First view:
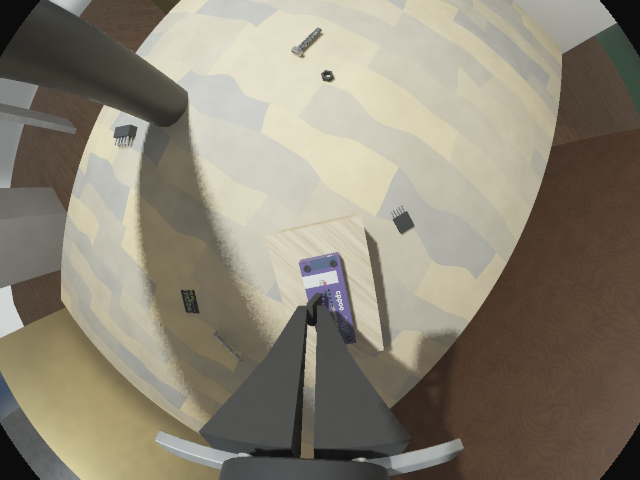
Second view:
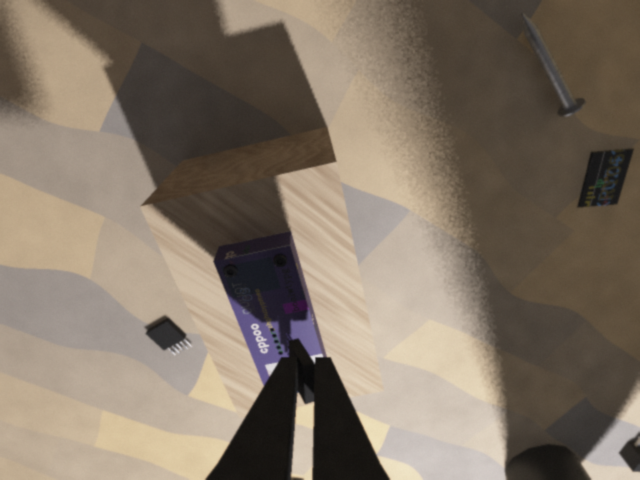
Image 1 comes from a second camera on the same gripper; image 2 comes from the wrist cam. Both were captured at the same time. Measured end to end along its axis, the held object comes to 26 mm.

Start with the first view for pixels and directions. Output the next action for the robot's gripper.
Tilt the held object's rear end 21° right and 8° to the near side, pivoting on its leading end. Roll it 13° counterclockwise, as seen from its rear end. Shift the held object 5.3 mm right and 1.1 mm to the far side. Then push it straight in.
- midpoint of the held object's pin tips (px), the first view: (324, 298)
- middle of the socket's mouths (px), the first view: (330, 298)
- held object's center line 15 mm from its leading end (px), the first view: (316, 307)
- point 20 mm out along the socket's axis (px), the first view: (330, 309)
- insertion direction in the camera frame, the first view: [0.04, -0.13, 0.99]
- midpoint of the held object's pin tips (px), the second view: (288, 347)
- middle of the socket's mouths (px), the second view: (276, 341)
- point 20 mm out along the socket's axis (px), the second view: (273, 376)
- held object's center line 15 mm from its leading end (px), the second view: (299, 367)
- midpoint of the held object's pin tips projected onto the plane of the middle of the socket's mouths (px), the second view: (288, 343)
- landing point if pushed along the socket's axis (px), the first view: (324, 297)

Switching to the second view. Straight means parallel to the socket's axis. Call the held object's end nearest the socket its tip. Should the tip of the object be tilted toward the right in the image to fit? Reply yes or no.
yes

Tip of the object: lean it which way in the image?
Right
